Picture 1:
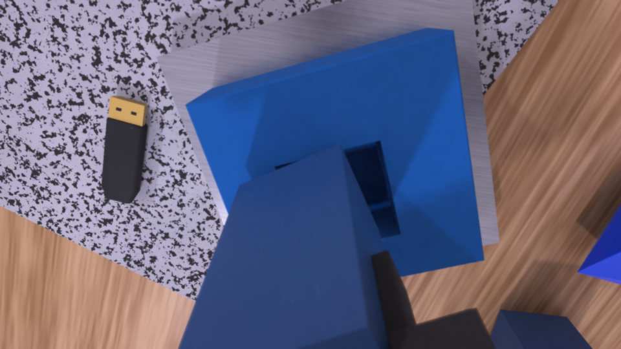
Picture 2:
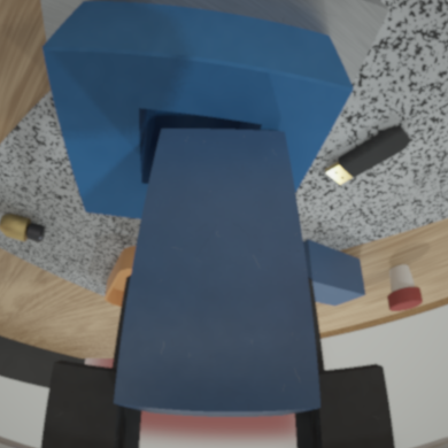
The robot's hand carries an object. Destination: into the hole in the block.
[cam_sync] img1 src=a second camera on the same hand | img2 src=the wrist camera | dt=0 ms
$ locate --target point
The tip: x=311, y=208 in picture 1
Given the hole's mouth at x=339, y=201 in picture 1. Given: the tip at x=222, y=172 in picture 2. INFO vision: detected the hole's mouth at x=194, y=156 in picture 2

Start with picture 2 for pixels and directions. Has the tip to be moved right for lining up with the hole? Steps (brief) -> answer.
Tip at x=222, y=172, hole at x=194, y=156
Gap along the axis ≈ 3.7 mm
Pushed straight in, it lands at x=222, y=163
Its miss has a component of 28.5 px right
Scale that way ≈ 3.22 px/mm
Offset = 28.5 / 3.22 = 8.9 mm
Answer: no

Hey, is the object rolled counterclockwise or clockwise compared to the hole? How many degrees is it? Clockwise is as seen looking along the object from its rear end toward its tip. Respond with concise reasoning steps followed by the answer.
Across its tip, its midline runs from x=167, y=171 to x=276, y=173
Matched to the hole, that would run from x=167, y=165 to x=274, y=179
So it's rolled about 9° counterclockwise
Answer: counterclockwise, 9°

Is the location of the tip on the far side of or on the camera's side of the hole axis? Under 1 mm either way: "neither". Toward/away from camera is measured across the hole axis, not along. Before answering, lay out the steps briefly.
Picture 2: tip at x=222, y=172, hole at x=194, y=156
Picture 1: tip at x=311, y=208, hole at x=339, y=201
Let g be the gap along the axis, d the offset away from picture 2's camera, and s the offset to the right in picture 2
s ≈ 8.9 mm
In picture 2 it looks 3.9 mm out along the axis: 0.74 g + 0.67 d - 0.04 s = 3.9
In picture 1 it looks 1.7 mm out along the axis: 0.44 g - 0.87 d + 0.22 s = 1.7
Solving: g = 3.8 mm, d = 2.2 mm
Answer: far side

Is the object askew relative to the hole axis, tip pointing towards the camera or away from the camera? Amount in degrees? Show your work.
Tip at x=222, y=172
50 mm back along its center line: x=218, y=336
If it were straight, that would be at x=216, y=340
The difference has a component of 3.3 px towards the camera
At about 0.83 px/mm, that's 3.3 / 0.83 = 4.0 mm
Its rear end leans asin(4.0 / 50) = 5° that way, so its tip points away from the camera
Answer: away, 5°

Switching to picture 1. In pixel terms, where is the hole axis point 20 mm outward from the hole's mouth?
x=342, y=232

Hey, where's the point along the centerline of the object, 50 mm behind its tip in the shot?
x=308, y=336

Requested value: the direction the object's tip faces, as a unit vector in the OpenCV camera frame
[0.01, -0.44, 0.90]

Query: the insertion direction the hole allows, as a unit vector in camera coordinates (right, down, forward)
[0.03, -0.37, 0.93]

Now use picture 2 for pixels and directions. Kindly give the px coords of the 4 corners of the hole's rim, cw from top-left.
x=138, y=108, x=262, y=124, x=237, y=194, x=141, y=183

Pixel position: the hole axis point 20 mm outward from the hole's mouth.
x=188, y=211

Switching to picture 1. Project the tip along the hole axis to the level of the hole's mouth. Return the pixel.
x=311, y=203
